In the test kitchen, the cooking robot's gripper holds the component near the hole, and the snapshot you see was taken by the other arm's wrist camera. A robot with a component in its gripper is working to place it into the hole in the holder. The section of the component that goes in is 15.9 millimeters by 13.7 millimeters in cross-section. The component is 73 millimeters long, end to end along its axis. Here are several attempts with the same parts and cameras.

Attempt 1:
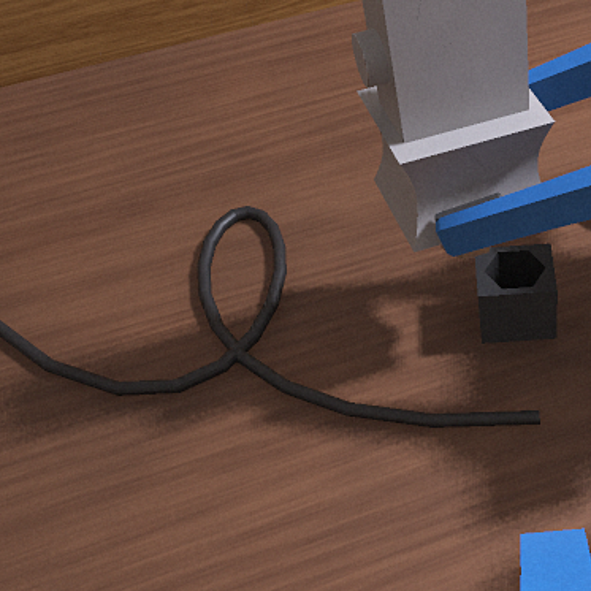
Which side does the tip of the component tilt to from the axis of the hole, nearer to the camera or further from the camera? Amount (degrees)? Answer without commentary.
nearer, 1 deg
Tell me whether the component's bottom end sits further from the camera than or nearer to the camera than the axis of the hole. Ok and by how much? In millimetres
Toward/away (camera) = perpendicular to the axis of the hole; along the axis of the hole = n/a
0 mm
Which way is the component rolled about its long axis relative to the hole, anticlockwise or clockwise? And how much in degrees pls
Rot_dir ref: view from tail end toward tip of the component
anticlockwise, 19 deg
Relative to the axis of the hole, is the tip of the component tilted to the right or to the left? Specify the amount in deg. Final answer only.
right, 1 deg

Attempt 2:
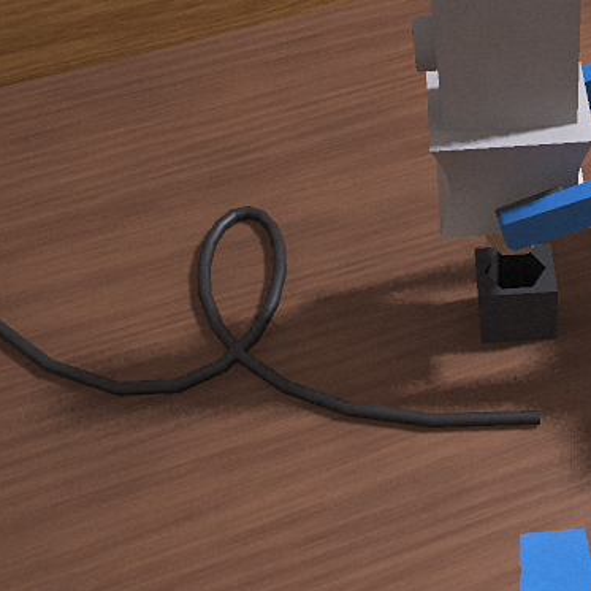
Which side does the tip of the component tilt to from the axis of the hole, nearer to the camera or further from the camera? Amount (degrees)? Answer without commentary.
0 deg
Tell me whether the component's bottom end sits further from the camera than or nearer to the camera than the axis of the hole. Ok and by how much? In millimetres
further, 1 mm
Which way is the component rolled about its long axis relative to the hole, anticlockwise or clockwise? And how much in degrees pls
0 deg
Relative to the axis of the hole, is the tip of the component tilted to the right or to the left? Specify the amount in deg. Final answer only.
0 deg

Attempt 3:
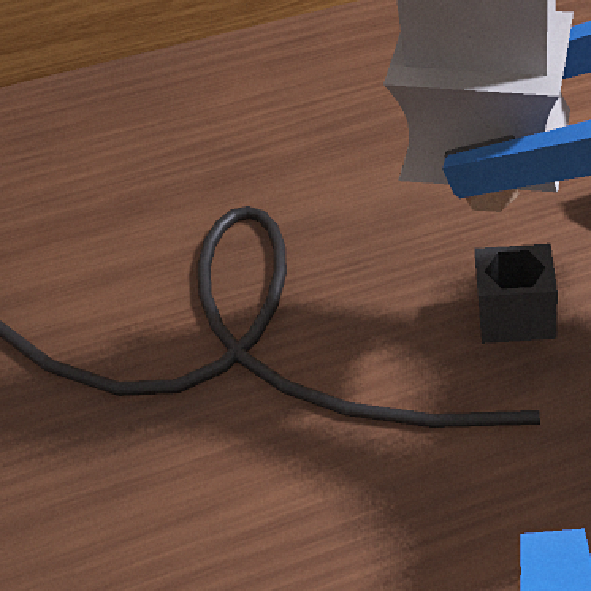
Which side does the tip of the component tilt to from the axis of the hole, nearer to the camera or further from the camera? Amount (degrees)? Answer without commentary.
further, 1 deg
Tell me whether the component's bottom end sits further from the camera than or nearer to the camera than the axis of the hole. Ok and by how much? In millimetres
0 mm
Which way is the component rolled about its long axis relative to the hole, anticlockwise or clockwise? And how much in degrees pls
clockwise, 11 deg
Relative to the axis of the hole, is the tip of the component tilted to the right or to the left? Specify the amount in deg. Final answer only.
0 deg

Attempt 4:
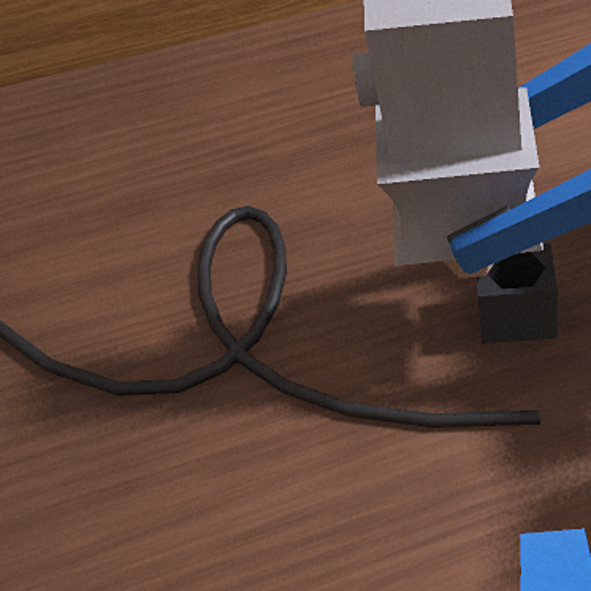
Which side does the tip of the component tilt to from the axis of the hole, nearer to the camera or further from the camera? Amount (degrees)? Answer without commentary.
0 deg
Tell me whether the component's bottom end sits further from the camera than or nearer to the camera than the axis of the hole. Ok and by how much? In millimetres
0 mm
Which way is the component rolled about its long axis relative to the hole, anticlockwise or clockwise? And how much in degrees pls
anticlockwise, 1 deg
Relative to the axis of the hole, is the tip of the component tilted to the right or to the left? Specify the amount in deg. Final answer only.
right, 2 deg

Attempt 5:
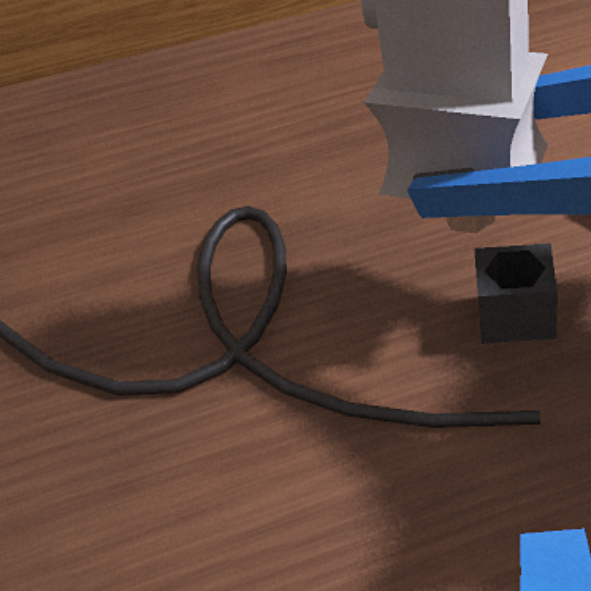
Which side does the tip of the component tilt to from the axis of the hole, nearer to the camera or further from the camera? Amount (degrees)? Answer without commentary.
nearer, 5 deg
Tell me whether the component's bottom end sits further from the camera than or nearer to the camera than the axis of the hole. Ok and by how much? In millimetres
further, 11 mm
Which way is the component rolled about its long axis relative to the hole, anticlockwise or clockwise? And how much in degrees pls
clockwise, 17 deg

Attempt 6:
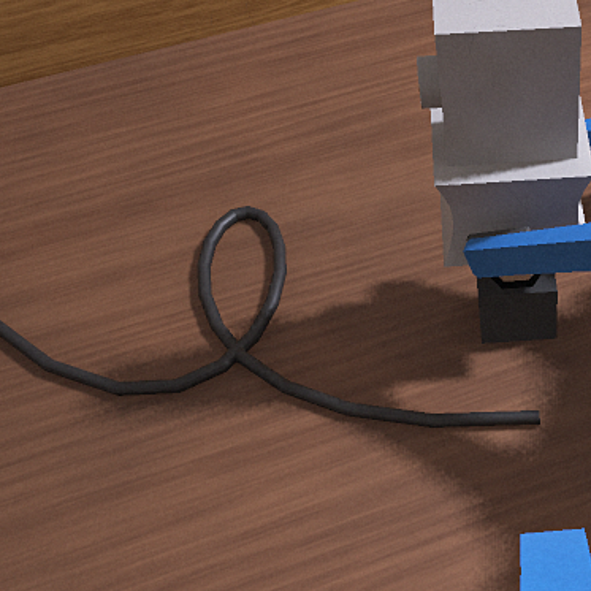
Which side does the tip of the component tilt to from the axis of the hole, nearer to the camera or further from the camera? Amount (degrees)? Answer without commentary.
0 deg
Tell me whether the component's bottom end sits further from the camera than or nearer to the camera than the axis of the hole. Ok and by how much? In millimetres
0 mm
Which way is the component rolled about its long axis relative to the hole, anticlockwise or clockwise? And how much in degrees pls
0 deg
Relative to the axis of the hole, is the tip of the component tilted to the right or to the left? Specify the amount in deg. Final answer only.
0 deg

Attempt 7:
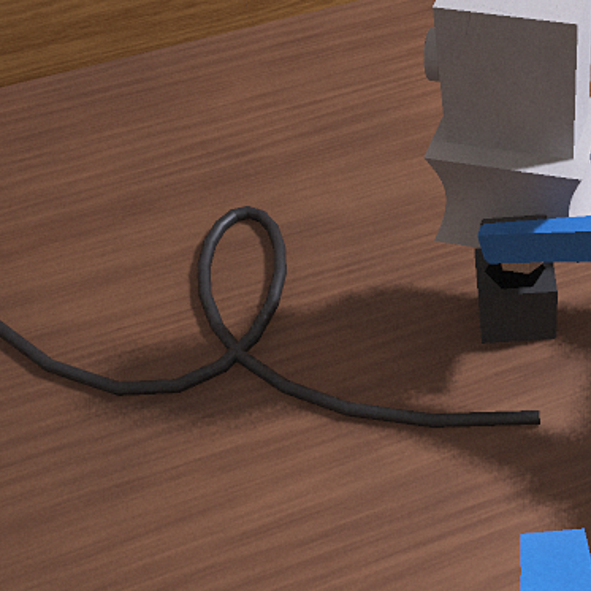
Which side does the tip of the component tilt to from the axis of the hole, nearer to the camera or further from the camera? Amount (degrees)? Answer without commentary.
0 deg
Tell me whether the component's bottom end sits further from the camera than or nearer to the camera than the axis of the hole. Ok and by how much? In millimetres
0 mm
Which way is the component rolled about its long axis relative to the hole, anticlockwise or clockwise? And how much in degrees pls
clockwise, 18 deg
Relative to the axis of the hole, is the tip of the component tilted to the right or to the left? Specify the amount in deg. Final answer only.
0 deg

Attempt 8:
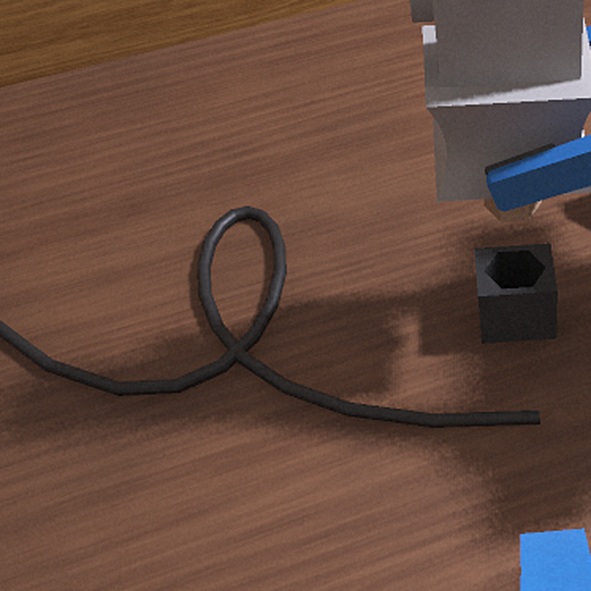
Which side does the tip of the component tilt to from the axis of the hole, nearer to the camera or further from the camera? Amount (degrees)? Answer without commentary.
0 deg
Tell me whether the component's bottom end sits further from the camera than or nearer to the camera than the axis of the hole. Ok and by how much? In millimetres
0 mm
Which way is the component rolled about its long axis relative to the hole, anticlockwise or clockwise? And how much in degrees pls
0 deg
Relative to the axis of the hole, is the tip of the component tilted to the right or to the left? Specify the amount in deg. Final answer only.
0 deg
